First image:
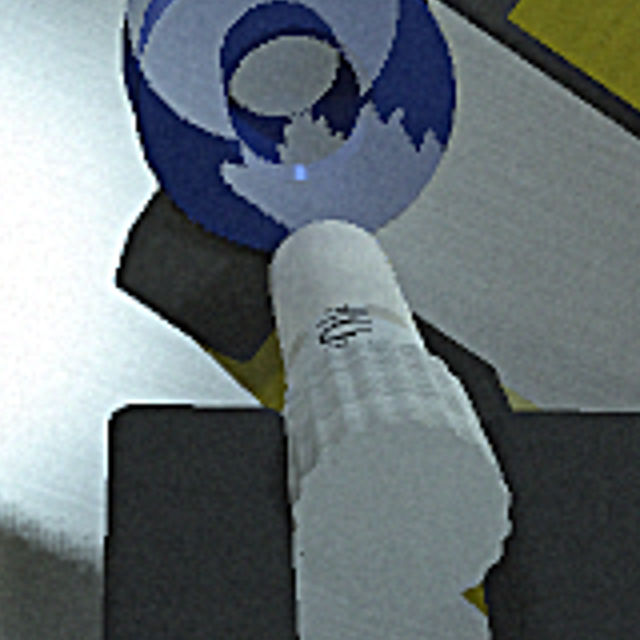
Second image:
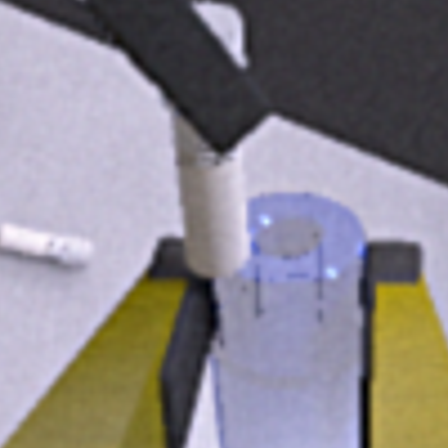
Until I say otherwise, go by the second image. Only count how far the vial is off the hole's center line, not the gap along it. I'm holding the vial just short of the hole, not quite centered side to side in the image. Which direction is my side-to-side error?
Leftward.

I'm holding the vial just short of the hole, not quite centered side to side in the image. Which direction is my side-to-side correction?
Rightward.

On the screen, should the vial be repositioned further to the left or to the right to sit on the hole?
It should be repositioned further to the right.

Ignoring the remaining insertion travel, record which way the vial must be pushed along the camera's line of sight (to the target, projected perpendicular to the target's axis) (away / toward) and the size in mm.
Away, 7.8 mm

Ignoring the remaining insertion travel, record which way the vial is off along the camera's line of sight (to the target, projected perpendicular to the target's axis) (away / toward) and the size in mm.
Toward, 7.8 mm
